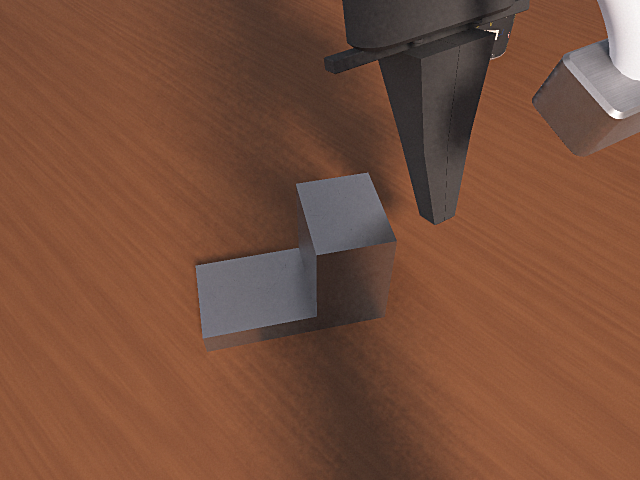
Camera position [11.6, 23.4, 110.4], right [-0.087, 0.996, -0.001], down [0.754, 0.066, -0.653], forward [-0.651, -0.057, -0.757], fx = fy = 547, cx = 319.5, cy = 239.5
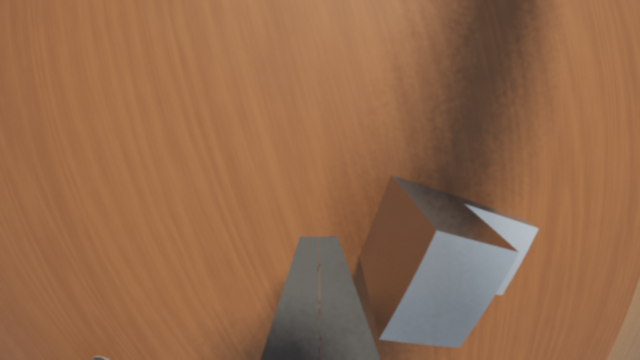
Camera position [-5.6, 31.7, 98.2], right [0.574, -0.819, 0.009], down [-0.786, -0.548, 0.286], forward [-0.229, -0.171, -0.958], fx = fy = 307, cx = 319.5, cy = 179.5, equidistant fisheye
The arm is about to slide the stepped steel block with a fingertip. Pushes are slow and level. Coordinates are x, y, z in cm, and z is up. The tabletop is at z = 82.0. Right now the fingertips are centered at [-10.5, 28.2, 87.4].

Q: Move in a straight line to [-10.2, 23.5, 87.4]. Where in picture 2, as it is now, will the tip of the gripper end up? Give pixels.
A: [407, 290]

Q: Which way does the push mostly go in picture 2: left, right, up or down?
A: right

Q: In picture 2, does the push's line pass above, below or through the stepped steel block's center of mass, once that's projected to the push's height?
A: Below it

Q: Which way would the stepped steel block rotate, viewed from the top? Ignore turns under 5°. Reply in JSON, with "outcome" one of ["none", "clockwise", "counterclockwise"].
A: {"outcome": "counterclockwise"}

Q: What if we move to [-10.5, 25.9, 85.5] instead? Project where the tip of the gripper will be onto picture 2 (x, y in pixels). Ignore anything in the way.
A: [359, 251]

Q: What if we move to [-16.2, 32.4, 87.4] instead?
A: [175, 283]

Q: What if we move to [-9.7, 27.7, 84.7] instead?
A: [337, 212]

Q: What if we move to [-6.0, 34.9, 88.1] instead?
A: [231, 51]
